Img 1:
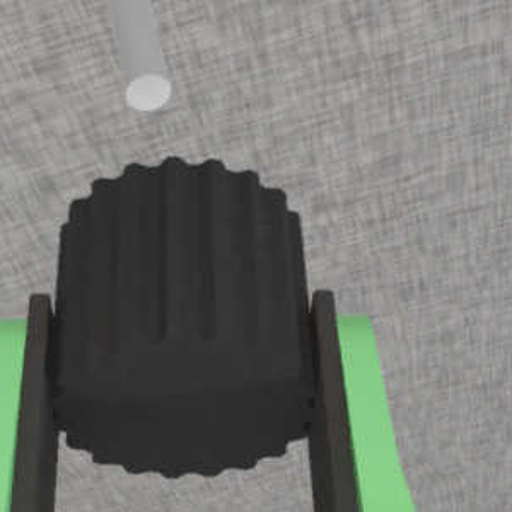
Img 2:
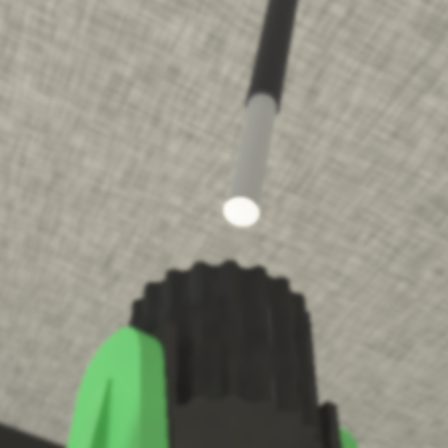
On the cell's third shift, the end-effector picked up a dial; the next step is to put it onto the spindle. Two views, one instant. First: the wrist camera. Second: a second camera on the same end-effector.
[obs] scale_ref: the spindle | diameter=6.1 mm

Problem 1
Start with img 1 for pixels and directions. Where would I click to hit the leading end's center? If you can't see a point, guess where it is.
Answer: (181,241)
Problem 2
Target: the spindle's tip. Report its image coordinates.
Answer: (148,92)
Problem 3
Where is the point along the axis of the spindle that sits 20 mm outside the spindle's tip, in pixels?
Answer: (171,197)
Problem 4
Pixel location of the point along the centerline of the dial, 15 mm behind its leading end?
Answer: (182,345)
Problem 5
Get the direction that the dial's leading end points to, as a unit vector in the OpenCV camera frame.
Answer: [-0.01, -0.80, 0.60]
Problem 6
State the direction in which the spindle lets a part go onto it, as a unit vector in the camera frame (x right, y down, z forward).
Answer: [-0.16, -0.76, 0.63]
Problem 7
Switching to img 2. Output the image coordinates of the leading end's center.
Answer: (219,323)
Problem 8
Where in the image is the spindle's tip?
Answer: (241,211)
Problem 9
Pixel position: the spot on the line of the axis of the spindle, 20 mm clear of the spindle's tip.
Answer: (226,290)
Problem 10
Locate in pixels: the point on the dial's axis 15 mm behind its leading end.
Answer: (220,401)
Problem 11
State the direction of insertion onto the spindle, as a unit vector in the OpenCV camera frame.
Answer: [0.14, -0.76, 0.63]
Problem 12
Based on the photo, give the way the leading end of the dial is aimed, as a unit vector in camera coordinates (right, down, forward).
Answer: [-0.01, -0.80, 0.60]
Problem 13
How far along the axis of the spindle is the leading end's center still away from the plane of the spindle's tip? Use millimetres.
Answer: 27.4 mm
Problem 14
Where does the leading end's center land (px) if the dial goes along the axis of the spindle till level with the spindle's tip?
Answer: (242,211)
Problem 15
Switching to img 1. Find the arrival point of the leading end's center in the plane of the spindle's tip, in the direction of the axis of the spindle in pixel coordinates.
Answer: (148,93)
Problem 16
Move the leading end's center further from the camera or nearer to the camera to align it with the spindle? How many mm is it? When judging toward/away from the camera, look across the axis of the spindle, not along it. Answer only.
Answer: nearer, 0.1 mm
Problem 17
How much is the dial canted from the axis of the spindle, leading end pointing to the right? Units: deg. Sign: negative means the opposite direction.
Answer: +9
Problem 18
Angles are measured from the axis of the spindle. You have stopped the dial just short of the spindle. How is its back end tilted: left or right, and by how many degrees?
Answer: Left, 9°
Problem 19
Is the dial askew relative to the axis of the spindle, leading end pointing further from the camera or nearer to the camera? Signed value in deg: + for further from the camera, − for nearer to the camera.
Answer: -2
